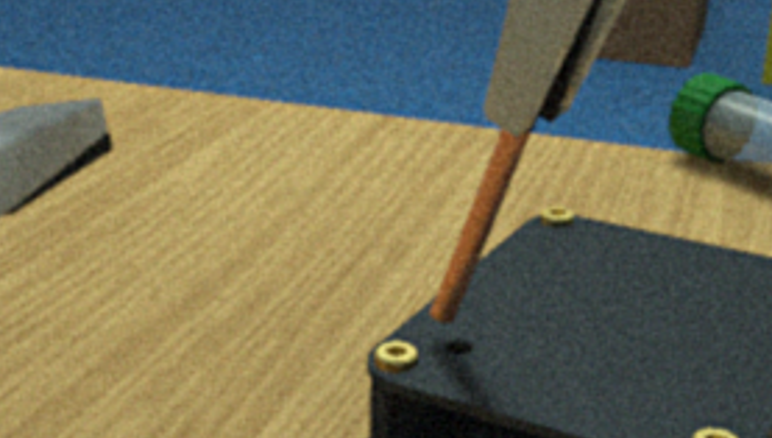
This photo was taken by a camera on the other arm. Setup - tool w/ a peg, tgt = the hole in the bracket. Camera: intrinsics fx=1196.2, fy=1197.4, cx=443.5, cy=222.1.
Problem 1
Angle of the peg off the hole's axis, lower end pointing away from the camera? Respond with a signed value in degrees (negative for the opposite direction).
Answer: 15
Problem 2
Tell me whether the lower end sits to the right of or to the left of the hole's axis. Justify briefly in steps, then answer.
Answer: Lower end at [443, 314], hole at [459, 346]
Gap along the axis ≈ 4.7 mm
Pushed straight in, it lands at [441, 340]
Its miss has a component of 17.7 px to the left
Scale that way ≈ 6.18 px/mm
Offset = 17.7 / 6.18 = 2.9 mm
Final answer: left
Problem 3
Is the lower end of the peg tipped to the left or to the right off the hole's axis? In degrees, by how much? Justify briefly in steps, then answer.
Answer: Lower end at [443, 314]
30 mm back along its center line: [501, 168]
If it were straight, that would be at [450, 136]
The difference has a component of 51.2 px to the right
At about 6.72 px/mm, that's 51.2 / 6.72 = 7.6 mm
Its upper end leans asin(7.6 / 30) = 15° that way, so its lower end points to the left
Final answer: left, 15°
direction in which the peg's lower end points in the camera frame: [-0.28, 0.75, 0.59]
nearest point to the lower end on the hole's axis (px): [460, 320]
